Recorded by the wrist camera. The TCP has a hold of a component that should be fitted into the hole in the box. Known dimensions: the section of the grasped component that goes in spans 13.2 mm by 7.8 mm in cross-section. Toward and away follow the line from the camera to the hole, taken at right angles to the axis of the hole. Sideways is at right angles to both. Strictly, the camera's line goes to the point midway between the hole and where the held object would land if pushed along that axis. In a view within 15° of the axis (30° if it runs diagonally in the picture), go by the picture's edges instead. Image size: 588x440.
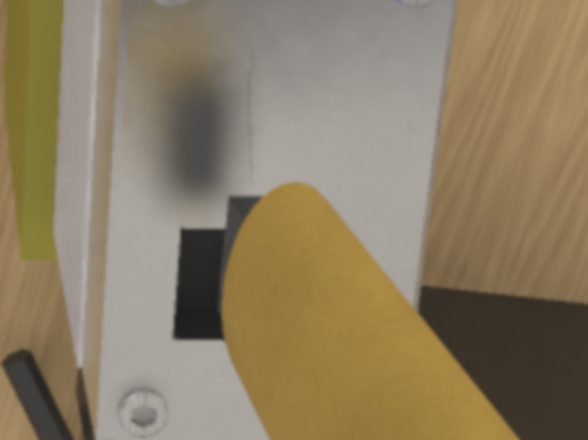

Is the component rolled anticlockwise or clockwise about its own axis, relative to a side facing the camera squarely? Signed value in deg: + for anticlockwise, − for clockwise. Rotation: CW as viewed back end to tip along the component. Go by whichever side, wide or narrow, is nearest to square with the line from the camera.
-33.8
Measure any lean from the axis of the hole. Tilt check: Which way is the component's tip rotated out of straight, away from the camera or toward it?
The tip is rotated 3.8° toward the camera.
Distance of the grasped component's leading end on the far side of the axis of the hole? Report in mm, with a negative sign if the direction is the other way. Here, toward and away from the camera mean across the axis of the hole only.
-10.0
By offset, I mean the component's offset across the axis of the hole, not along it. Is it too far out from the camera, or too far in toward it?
Too far in toward the camera, 10.0 mm.
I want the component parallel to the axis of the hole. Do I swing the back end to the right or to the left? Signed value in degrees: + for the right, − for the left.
-1.6
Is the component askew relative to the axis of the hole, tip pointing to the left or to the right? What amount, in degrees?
Left, 1.6°
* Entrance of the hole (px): (214, 285)
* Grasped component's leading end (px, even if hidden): (257, 251)
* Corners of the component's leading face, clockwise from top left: (228, 196), (297, 196), (285, 303), (218, 303)
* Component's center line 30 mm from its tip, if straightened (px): (318, 362)
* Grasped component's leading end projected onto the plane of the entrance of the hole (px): (227, 195)
